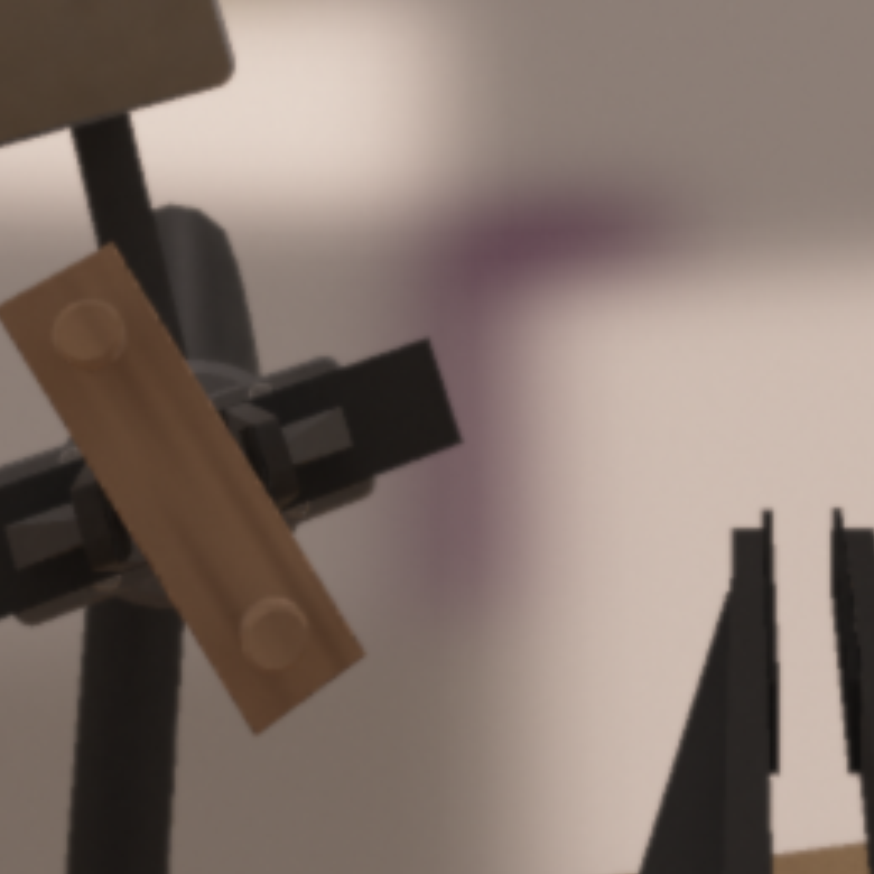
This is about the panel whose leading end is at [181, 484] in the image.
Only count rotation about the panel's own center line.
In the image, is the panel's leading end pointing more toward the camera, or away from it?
toward

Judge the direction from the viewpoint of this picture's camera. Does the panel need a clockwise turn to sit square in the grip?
yes

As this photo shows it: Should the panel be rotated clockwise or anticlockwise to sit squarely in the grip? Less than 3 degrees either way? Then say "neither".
clockwise

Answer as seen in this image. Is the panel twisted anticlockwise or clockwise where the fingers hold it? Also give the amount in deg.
14 degrees anticlockwise

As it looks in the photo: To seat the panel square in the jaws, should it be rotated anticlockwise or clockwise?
clockwise
